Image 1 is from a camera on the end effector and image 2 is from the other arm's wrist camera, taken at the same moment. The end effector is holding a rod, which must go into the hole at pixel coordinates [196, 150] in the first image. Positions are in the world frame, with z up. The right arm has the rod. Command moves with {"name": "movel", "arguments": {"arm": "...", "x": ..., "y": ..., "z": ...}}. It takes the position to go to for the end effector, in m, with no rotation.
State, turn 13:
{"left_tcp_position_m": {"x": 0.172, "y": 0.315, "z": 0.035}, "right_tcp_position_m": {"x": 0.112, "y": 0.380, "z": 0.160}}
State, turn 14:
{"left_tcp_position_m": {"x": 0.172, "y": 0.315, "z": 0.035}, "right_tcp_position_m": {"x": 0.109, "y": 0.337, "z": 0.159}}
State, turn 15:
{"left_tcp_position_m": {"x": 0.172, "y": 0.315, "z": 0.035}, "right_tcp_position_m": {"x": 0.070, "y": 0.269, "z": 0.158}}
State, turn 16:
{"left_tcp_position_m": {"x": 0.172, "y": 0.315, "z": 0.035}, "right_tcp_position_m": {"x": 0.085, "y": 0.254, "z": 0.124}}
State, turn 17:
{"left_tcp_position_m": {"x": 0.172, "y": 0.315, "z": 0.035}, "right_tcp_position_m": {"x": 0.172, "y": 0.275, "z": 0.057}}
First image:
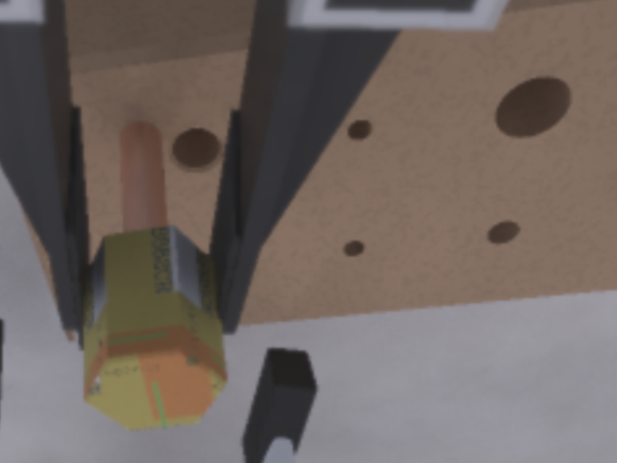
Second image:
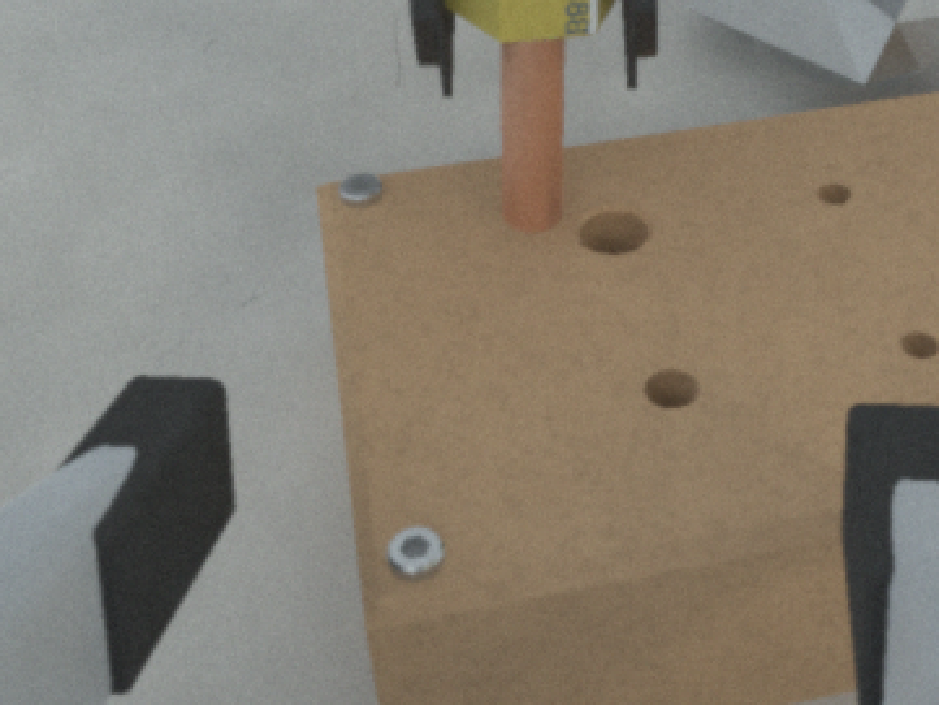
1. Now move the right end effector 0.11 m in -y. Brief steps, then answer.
Now at {"x": 0.172, "y": 0.275, "z": 0.057}
Move by {"x": 0.000, "y": -0.110, "z": 0.000}
x: 0.172 + 0.000 = 0.172
y: 0.275 - 0.110 = 0.165
z: 0.057 + 0.000 = 0.057
So: {"name": "movel", "arguments": {"arm": "right", "x": 0.172, "y": 0.165, "z": 0.057}}

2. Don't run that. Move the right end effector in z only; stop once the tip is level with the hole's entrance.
{"name": "movel", "arguments": {"arm": "right", "x": 0.172, "y": 0.275, "z": 0.057}}
